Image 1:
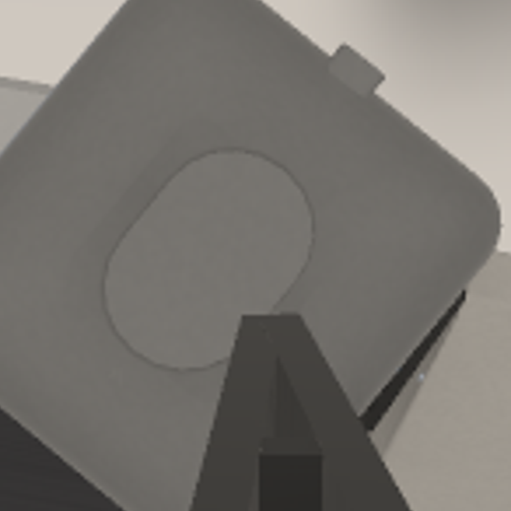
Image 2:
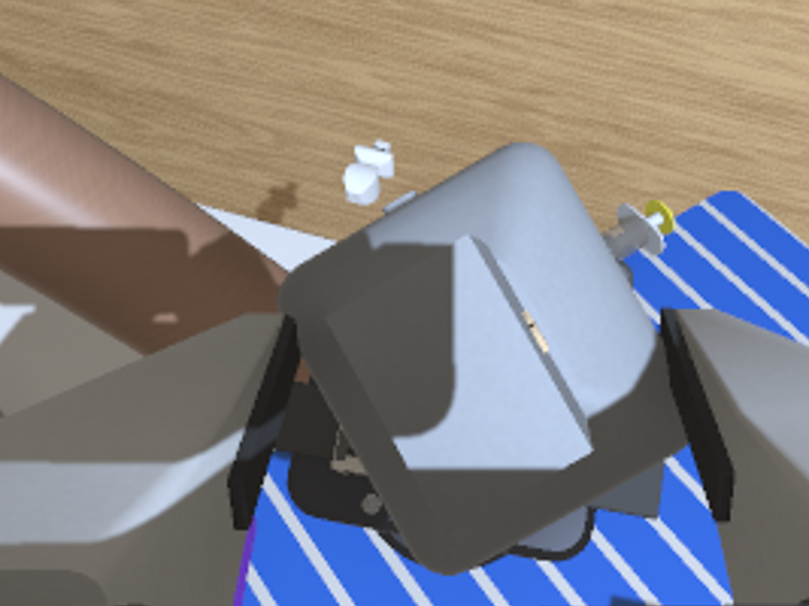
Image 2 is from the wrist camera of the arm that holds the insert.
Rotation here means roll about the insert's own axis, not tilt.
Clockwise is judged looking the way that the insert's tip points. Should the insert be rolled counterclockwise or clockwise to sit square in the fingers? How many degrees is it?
clockwise, 29 degrees

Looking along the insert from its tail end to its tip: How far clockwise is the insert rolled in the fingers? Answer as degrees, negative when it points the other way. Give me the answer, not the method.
-29

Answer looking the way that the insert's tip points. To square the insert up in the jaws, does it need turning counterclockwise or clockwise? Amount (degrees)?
clockwise, 29 degrees

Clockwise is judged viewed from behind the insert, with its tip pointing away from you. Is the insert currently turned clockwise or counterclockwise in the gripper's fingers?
counterclockwise
